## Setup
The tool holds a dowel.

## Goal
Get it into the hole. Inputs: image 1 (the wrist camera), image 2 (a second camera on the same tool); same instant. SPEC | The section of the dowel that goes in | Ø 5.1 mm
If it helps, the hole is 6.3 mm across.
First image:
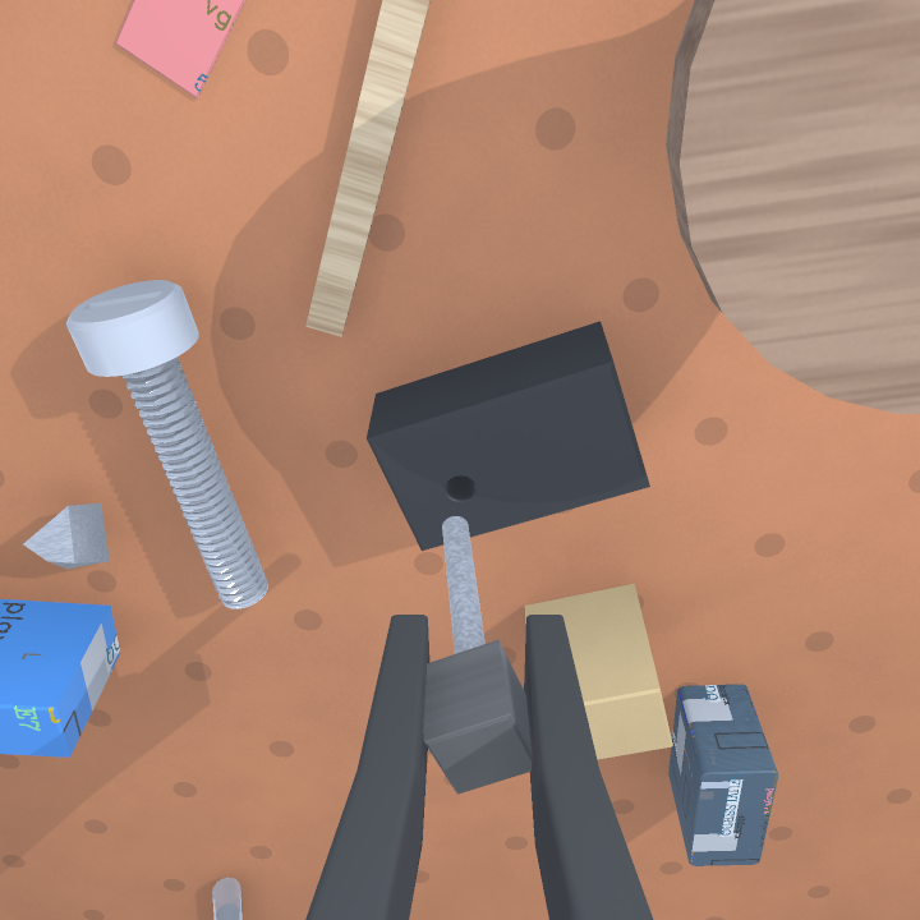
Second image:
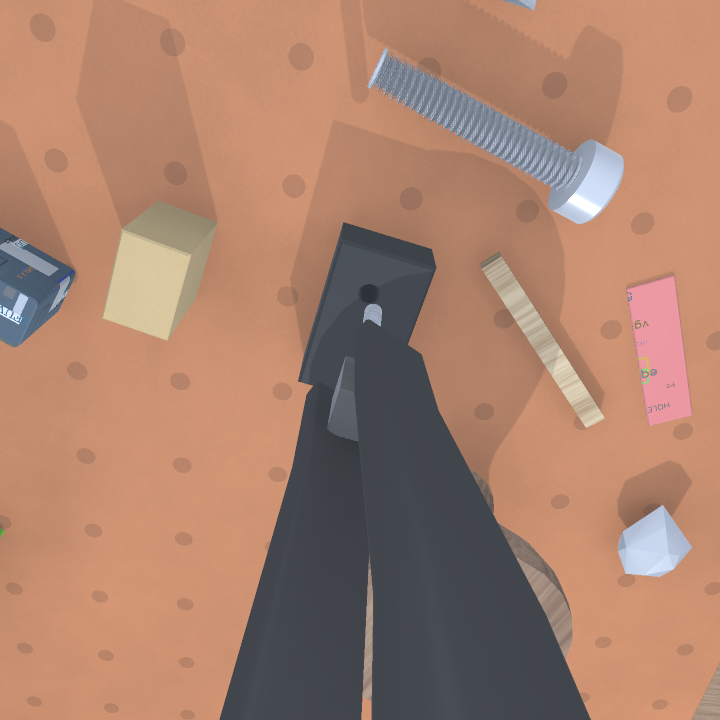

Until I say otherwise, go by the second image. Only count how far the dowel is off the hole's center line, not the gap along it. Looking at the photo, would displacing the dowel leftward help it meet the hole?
Yes

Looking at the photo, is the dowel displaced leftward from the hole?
No

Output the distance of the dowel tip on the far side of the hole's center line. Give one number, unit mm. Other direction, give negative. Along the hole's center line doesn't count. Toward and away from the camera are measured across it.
0.0

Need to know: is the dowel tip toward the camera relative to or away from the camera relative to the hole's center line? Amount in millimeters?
0.0 mm

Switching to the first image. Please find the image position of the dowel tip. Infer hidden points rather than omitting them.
(455, 526)

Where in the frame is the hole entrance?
(460, 488)

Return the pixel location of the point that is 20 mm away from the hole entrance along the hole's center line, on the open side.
(459, 548)

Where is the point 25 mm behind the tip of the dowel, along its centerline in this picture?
(465, 614)

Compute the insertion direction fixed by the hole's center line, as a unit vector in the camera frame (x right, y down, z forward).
[0.01, -0.54, 0.84]

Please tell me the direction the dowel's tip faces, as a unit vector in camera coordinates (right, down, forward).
[-0.08, -0.53, 0.84]

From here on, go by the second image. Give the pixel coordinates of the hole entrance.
(369, 293)

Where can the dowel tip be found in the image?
(373, 311)

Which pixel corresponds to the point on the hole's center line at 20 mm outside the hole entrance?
(368, 318)

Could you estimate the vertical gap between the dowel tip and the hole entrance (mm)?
14.7 mm

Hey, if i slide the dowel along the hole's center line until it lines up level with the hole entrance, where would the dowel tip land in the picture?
(373, 293)

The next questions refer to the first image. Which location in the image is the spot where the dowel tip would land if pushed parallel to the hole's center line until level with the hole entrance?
(456, 484)
